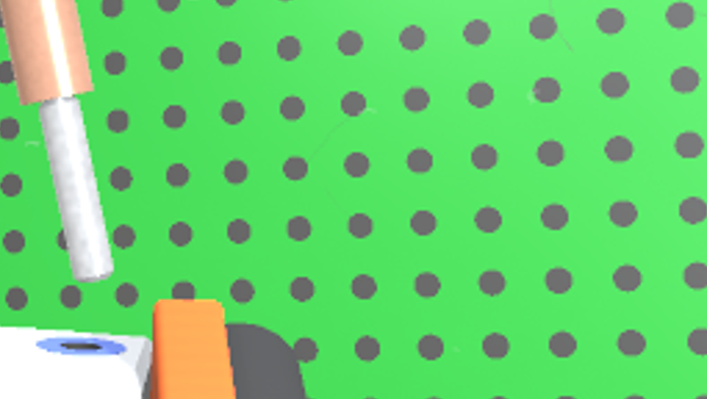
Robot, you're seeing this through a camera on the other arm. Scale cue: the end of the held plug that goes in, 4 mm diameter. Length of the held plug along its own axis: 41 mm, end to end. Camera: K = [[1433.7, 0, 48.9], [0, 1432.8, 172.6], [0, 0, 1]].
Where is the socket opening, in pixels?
(81, 346)

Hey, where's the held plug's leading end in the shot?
(95, 279)

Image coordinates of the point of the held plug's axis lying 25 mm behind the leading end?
(42, 26)

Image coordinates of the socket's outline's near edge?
(80, 350)

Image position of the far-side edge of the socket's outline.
(81, 342)

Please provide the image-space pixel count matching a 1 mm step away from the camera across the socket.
2.0

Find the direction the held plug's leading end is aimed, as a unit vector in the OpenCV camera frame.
[0.20, 0.98, 0.04]

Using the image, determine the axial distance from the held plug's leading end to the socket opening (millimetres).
7 mm

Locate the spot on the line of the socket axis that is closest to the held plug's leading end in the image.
(84, 275)

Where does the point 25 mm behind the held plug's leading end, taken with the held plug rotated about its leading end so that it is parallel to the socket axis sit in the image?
(108, 21)

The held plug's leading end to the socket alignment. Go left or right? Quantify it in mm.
left, 1 mm

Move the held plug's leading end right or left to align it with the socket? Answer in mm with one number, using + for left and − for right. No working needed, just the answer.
1

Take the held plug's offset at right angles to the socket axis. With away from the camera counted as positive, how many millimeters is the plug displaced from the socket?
-3 mm

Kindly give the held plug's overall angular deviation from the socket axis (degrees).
15 deg
